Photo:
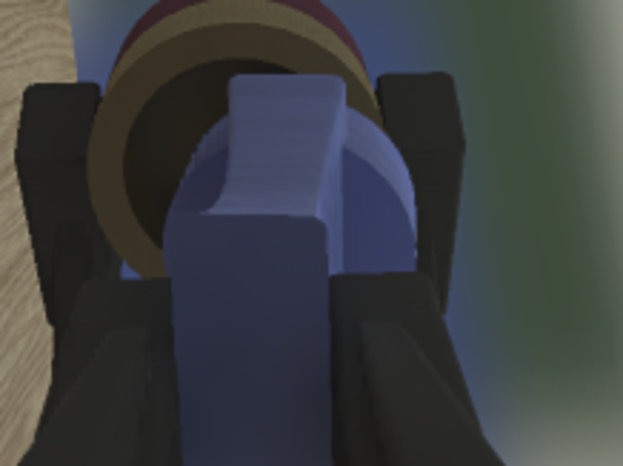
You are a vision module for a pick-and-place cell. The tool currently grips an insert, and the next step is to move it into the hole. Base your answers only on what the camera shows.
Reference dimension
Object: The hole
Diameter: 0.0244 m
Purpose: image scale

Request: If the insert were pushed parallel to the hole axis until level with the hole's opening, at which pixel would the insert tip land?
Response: (297, 195)
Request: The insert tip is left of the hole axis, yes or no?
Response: no
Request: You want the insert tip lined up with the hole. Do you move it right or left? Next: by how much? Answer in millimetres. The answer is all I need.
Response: left, 6.1 mm
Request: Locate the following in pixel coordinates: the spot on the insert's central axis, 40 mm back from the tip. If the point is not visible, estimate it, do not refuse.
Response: (259, 403)
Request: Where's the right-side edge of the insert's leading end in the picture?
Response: (408, 201)
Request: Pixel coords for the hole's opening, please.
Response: (238, 170)
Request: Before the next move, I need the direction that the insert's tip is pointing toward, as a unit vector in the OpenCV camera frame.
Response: [0.13, -0.20, 0.97]
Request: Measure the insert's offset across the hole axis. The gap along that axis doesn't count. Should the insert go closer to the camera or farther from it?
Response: Closer
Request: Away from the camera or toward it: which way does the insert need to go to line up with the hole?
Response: toward
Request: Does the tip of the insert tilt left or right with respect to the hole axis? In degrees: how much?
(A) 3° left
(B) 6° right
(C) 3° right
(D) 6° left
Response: B
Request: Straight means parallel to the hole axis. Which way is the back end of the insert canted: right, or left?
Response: It's canted left.
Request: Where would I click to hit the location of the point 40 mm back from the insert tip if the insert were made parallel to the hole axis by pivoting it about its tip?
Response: (319, 398)
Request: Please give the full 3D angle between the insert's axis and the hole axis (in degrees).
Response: 6°
